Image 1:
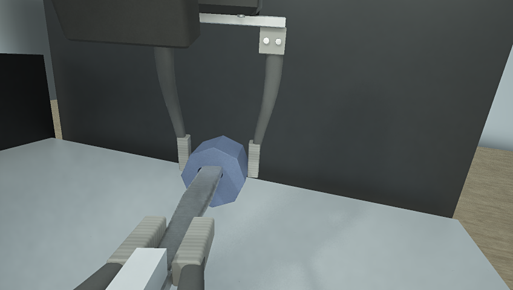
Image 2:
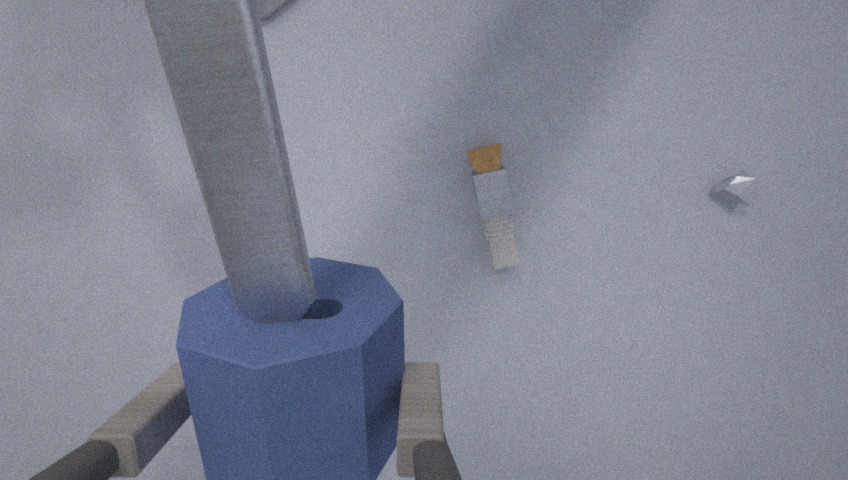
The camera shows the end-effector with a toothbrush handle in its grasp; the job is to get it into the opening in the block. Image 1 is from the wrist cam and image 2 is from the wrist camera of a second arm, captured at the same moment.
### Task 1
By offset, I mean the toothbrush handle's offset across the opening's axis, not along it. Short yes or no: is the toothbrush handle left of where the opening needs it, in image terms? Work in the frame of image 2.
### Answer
Yes
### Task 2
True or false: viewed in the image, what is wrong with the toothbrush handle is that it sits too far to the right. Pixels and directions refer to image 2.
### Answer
False
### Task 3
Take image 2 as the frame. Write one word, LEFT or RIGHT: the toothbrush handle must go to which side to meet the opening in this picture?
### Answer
RIGHT
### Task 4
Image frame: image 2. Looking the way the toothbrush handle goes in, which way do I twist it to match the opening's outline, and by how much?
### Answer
Clockwise, 2°
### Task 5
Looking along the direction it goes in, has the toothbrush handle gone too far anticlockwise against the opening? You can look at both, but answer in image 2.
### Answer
Yes
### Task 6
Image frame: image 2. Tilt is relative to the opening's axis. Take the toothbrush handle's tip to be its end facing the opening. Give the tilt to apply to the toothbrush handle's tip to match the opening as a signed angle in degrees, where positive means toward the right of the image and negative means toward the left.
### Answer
-5°
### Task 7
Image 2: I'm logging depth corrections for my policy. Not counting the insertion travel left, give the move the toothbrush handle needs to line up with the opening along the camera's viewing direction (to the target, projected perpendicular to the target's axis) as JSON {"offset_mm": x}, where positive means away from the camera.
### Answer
{"offset_mm": 4}
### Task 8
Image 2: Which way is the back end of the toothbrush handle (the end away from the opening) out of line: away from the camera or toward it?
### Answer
Toward it
